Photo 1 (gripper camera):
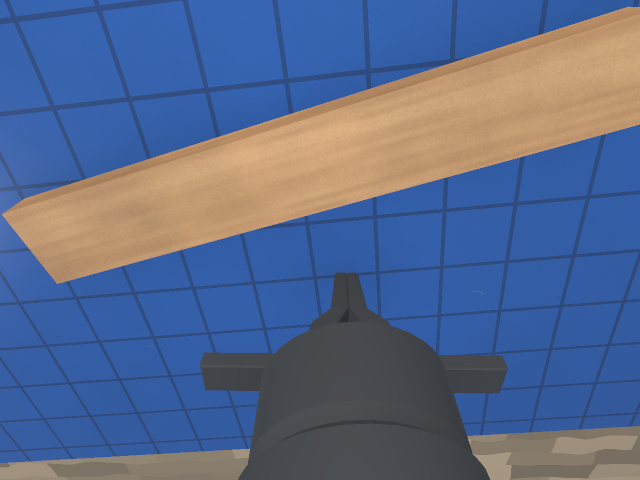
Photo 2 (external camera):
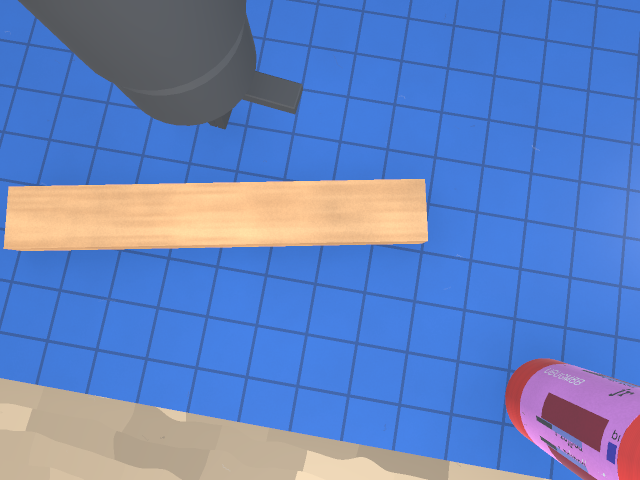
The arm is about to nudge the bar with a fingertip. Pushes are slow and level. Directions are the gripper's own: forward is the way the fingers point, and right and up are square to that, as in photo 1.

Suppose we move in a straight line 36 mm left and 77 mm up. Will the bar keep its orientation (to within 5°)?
No
